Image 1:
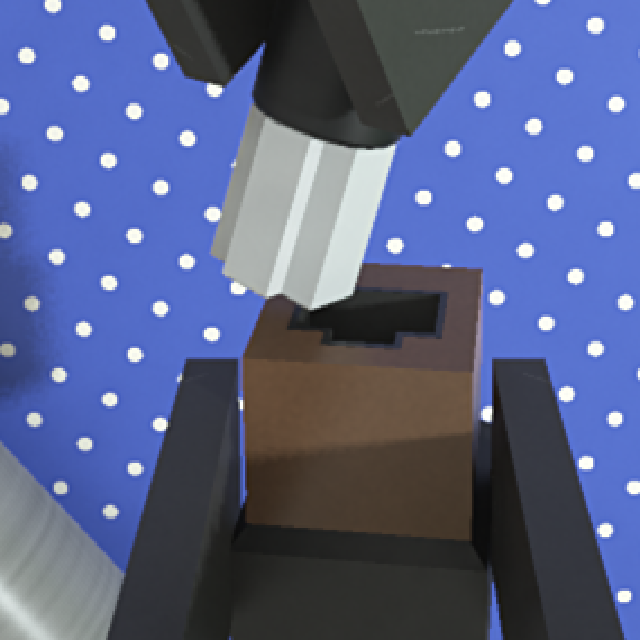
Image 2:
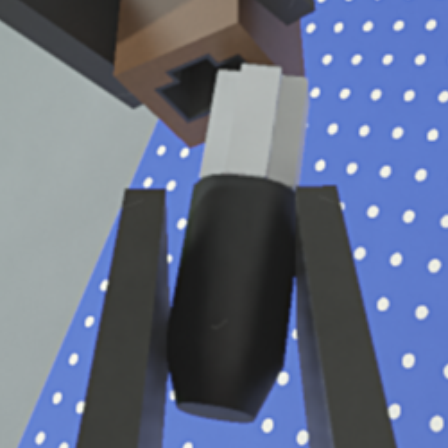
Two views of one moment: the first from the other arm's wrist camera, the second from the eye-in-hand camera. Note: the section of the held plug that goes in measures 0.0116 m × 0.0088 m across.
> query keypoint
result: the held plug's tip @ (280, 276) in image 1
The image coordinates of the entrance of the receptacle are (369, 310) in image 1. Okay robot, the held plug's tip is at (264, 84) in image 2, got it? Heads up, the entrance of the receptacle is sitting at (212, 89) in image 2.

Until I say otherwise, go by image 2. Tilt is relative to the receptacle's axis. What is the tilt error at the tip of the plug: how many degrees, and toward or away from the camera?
14° toward the camera

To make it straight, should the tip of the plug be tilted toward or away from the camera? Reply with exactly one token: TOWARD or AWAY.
AWAY

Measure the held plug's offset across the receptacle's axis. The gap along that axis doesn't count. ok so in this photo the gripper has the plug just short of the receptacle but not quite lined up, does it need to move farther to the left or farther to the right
farther to the left

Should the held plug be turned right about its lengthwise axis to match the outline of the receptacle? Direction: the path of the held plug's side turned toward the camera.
No

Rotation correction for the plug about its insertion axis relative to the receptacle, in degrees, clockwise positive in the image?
-27

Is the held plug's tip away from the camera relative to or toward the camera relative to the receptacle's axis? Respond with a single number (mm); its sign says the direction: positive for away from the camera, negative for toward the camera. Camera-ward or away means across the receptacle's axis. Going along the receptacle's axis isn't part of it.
-4.1

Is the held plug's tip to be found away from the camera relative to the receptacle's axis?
No

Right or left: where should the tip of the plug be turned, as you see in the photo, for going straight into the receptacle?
left

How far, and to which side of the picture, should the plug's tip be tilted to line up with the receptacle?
10° to the left
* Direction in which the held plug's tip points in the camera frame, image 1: [-0.27, 0.95, 0.16]
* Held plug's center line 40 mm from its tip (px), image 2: (215, 409)
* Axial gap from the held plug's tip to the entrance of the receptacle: 2.9 mm
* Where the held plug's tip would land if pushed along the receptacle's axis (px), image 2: (263, 68)
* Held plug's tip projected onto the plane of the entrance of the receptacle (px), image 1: (280, 305)

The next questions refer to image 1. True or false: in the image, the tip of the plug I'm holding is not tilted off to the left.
False
